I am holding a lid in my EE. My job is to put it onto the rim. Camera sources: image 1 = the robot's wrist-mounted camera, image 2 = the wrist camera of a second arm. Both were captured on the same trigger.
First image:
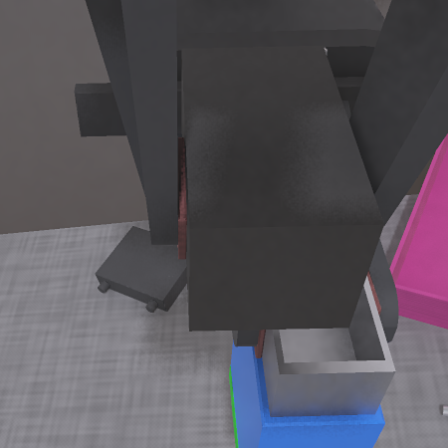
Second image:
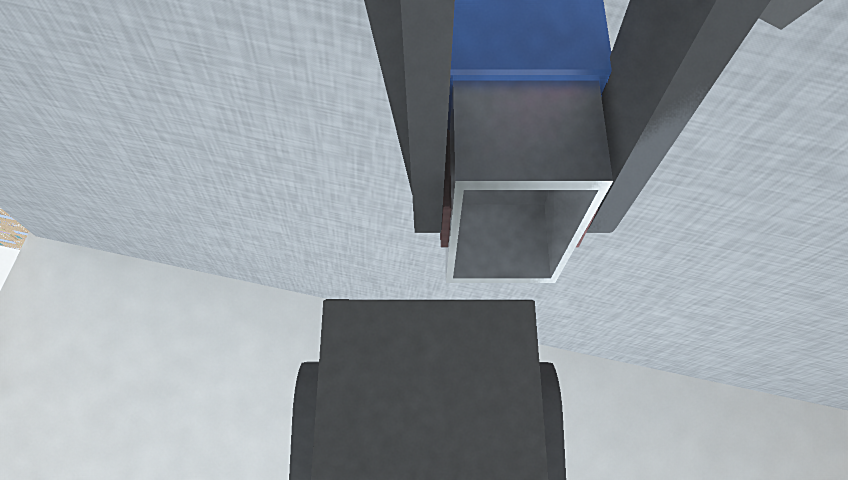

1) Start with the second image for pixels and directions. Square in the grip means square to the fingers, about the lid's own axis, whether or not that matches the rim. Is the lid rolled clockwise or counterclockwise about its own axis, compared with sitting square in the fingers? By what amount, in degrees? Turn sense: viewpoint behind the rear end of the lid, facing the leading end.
0°
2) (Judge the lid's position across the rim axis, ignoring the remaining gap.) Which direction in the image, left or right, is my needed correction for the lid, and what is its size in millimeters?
Right, 16 mm
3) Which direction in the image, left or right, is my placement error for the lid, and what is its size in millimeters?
Left, 16 mm
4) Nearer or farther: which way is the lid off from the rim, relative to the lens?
Nearer
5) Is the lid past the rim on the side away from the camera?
No
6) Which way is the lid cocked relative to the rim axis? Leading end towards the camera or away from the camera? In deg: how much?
0°
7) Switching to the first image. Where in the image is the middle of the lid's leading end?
[254, 228]
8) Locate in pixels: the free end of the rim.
[317, 285]
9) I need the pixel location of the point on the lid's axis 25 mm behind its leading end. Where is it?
[266, 129]
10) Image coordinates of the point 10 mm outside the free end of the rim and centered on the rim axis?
[325, 256]
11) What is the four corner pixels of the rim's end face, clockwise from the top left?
[254, 216], [348, 214], [395, 371], [279, 374]
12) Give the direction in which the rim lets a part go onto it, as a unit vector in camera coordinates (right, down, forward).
[0.01, 0.68, 0.74]
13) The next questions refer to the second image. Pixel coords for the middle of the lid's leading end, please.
[427, 344]
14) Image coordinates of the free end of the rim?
[514, 241]
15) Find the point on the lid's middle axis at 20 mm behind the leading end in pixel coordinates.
[427, 470]
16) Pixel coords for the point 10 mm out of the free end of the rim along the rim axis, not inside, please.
[517, 293]
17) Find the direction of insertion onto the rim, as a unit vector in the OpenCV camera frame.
[0.00, -0.92, 0.40]
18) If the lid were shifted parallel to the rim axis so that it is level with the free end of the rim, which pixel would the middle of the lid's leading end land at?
[426, 241]
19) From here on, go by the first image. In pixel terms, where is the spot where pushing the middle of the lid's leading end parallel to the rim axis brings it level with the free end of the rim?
[247, 287]
